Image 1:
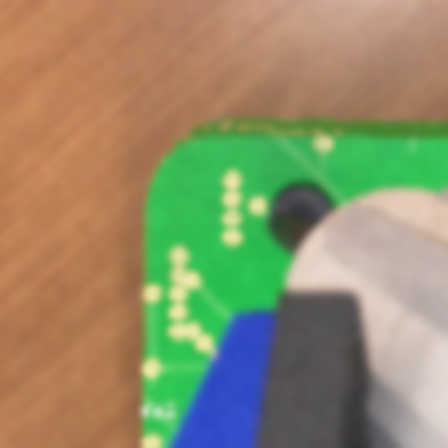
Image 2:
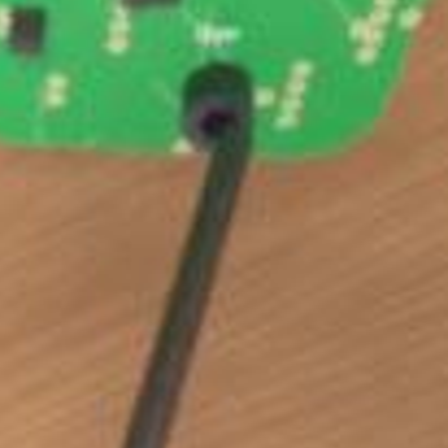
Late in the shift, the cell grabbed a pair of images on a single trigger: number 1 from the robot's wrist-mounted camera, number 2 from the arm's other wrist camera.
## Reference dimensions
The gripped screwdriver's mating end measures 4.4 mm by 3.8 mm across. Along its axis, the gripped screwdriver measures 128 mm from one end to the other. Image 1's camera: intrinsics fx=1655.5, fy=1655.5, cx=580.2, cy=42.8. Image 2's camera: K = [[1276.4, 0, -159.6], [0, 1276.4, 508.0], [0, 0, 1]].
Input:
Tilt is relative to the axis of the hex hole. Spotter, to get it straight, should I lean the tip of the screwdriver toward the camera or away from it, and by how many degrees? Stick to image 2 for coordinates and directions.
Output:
Away from the camera, 1.9°
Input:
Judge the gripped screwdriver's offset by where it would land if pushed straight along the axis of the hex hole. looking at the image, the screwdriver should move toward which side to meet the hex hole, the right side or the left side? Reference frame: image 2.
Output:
the left side
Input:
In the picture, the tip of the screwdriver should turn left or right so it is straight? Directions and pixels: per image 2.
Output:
left
